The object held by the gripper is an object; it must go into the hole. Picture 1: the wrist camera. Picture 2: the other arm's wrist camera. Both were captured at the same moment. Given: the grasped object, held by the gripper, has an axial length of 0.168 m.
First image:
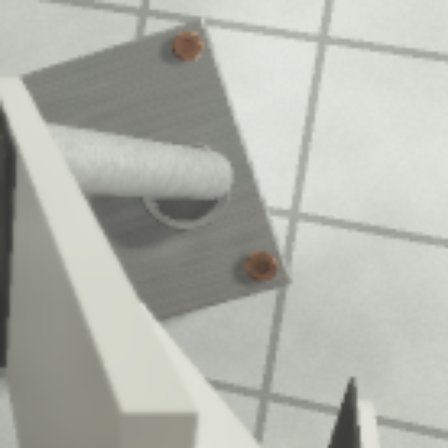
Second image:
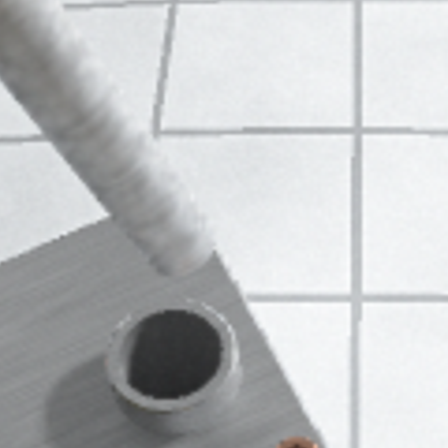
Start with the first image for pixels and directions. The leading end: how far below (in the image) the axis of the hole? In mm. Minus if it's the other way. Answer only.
-1.3

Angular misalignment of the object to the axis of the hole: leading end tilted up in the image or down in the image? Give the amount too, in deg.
0°

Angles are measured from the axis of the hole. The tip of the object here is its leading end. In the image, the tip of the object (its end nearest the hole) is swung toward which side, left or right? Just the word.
right

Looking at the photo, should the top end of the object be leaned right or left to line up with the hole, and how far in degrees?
Right, 16°

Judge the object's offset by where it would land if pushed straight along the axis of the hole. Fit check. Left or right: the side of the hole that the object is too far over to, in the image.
Right

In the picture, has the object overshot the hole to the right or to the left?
It has overshot to the right.

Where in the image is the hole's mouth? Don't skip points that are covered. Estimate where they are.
[184, 185]

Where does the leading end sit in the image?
[208, 175]

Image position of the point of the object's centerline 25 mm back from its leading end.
[170, 171]

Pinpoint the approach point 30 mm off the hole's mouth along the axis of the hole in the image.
[182, 180]

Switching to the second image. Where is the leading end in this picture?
[181, 245]

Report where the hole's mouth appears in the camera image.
[170, 353]

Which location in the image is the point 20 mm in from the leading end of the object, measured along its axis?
[116, 158]

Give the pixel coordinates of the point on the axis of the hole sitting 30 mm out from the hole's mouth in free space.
[138, 231]

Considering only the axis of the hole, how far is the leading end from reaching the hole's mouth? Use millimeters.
23.9 mm

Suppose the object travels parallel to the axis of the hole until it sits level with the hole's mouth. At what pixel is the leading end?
[202, 340]

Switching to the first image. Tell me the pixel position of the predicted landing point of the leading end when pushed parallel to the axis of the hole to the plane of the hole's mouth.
[207, 179]
